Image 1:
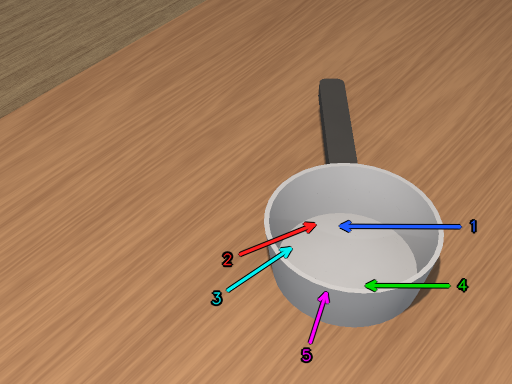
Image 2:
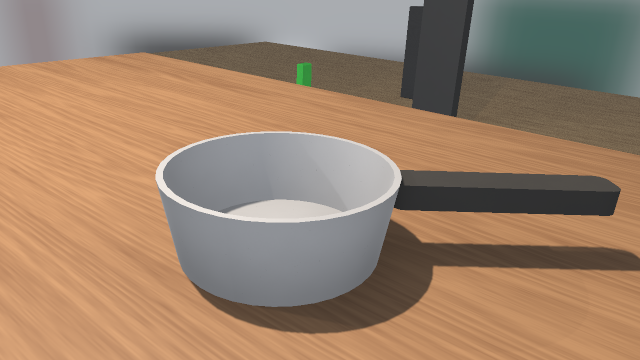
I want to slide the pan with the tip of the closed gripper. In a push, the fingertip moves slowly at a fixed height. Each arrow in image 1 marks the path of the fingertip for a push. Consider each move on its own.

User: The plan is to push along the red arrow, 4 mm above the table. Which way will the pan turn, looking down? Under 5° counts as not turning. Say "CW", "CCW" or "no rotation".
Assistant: CW

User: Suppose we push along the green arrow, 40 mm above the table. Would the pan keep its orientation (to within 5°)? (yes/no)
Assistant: no
